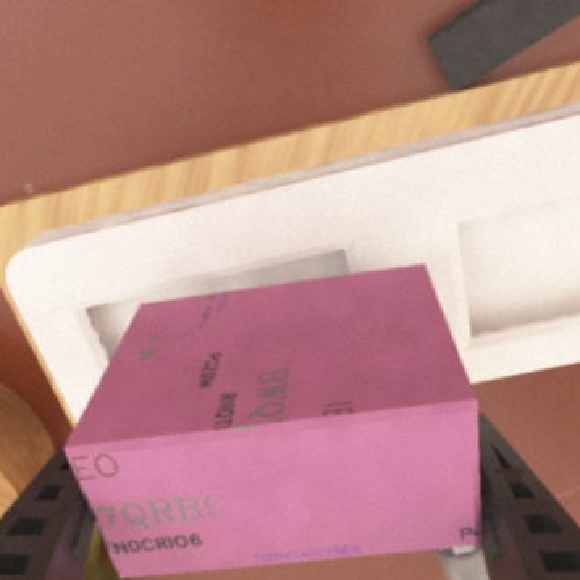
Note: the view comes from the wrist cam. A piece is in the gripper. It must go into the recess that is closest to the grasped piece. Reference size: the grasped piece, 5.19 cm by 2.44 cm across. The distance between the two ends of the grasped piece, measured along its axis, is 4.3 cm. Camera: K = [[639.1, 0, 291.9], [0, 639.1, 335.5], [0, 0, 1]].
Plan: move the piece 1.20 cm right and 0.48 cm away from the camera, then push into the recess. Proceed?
Not yet. That move goes the wrong way. Swing the piece's back end 2° right, pivoting on its leading end. Turn it 4° counterclockwise, as seen from its back end. Move the piece 1.20 cm left and 0.48 cm away from the camera. Then slide it straight in.

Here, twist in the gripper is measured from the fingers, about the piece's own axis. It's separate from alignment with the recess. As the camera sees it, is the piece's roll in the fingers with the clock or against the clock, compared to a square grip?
against the clock

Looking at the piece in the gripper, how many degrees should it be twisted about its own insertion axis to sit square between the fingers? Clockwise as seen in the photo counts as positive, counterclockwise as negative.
10°

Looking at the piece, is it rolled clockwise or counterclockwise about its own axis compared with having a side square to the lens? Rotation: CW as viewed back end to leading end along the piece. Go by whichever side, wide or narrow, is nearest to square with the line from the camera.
Counterclockwise

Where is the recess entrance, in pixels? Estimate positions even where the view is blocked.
x=229, y=337

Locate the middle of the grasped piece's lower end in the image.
x=290, y=339

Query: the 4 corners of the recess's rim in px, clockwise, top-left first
x=82, y=310, x=345, y=250, x=369, y=362, x=128, y=412

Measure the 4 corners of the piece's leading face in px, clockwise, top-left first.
x=148, y=304, x=418, y=266, x=427, y=372, x=178, y=403

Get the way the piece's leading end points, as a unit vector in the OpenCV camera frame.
[0.03, -0.49, 0.87]

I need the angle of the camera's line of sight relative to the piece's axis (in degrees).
30

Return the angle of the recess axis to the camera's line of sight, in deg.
30

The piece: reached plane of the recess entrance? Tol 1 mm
No

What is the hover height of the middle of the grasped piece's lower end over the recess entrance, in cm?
0.76

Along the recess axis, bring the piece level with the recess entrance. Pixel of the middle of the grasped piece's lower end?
x=290, y=320
